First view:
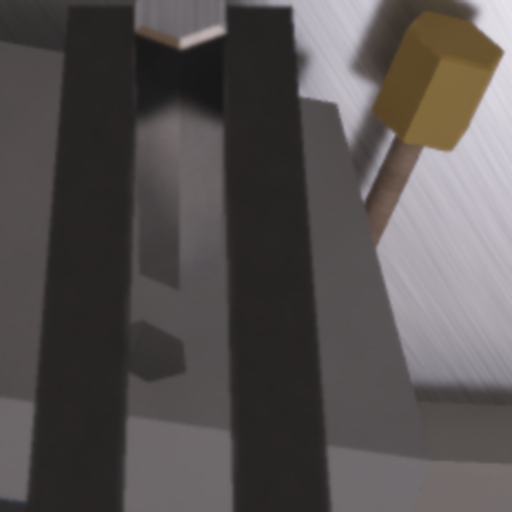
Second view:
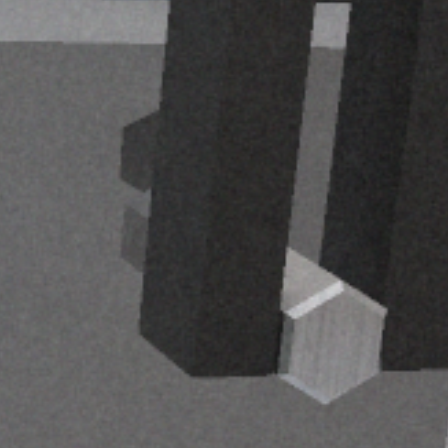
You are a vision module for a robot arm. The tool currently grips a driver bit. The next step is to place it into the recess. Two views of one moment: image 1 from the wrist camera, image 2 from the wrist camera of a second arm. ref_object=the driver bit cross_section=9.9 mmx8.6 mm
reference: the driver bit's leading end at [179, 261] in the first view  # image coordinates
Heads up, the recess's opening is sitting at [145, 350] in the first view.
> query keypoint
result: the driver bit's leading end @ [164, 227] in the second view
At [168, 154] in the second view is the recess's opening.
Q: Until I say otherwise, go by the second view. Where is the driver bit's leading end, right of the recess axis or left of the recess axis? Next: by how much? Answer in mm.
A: left, 2.3 mm
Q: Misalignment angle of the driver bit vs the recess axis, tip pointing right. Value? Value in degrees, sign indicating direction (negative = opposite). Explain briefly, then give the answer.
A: Tip at [164, 227]
30 mm back along its center line: [311, 328]
If it were straight, that would be at [209, 379]
The difference has a component of 113.4 px right
At about 13.16 px/mm, that's 113.4 / 13.16 = 8.6 mm
Its tail end leans asin(8.6 / 30) = 17° that way, so its tip points left
So: -17
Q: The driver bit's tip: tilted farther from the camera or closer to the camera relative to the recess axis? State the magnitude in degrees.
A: farther, 2°
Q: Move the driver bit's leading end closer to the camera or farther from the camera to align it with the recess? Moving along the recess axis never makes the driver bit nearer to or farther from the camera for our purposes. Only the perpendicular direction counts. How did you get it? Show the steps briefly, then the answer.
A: The second view: tip at [164, 227], recess at [168, 154]
The first view: tip at [179, 261], recess at [145, 350]
Let g be the gap along the axis, d the offset away from the second view's camera, and s the offset to the right in the second view
s ≈ -2.3 mm
In the second view it looks 6.2 mm out along the axis: 0.37 g + 0.93 d + 0.01 s = 6.2
In the first view it looks 10.2 mm out along the axis: 0.77 g + 0.52 d - 0.37 s = 10.2
Solving: g = 10.4 mm, d = 2.5 mm
So: closer
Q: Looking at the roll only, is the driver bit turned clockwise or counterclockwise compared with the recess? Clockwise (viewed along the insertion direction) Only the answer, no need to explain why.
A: clockwise
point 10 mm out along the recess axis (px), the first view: [168, 281]
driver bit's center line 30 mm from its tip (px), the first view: [180, 45]
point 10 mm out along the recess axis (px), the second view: [181, 194]
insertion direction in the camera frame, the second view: [-0.01, -0.44, 0.90]
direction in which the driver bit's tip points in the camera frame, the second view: [-0.28, -0.31, 0.91]
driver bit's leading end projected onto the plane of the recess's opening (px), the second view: [151, 184]
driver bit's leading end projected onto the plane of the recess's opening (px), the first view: [155, 333]
